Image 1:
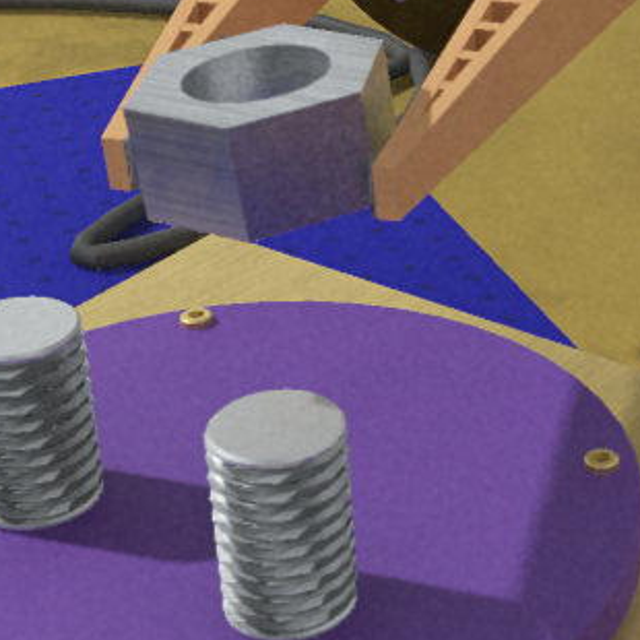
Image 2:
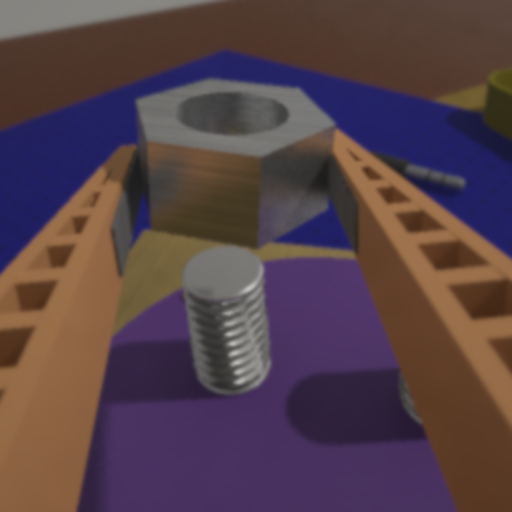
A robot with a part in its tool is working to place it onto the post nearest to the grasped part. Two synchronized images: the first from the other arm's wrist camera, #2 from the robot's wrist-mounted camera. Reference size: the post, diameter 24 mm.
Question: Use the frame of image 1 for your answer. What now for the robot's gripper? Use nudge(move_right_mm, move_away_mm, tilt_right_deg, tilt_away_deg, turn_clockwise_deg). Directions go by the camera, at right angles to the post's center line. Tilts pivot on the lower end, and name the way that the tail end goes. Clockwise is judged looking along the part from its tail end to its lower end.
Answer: nudge(-3.8, -18.6, 6, -1, 0)

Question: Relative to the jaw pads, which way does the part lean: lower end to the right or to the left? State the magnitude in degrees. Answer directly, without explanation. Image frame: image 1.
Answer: Right, 6 degrees
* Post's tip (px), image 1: (275, 423)
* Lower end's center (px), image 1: (278, 183)
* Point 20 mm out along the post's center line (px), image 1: (266, 320)
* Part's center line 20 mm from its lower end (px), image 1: (256, 75)
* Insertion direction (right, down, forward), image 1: [-0.03, 0.90, 0.43]
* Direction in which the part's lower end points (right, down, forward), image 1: [0.07, 0.90, 0.44]
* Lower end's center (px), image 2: (230, 194)
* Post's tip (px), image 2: (222, 269)
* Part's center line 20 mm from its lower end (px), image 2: (231, 113)
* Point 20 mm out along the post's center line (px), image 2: (215, 210)
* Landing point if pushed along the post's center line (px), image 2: (241, 314)
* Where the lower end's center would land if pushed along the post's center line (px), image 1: (293, 365)

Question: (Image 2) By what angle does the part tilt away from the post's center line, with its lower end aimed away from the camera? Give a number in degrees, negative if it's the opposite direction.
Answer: -1
